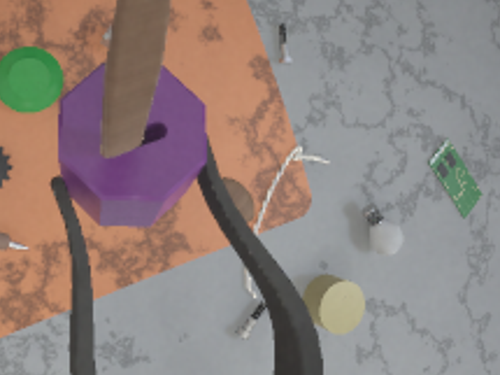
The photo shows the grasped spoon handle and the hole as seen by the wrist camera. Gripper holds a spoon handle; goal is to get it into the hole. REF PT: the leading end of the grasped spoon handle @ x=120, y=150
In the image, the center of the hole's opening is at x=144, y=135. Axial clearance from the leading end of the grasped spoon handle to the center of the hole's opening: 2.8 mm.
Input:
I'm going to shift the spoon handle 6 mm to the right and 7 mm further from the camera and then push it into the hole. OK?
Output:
Yes. It's already straight, so go ahead.
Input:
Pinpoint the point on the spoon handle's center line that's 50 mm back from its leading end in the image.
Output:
x=131, y=80
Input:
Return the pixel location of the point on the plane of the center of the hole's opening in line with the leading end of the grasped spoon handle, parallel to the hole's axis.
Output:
x=119, y=153
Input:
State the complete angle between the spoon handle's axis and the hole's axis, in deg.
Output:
0°
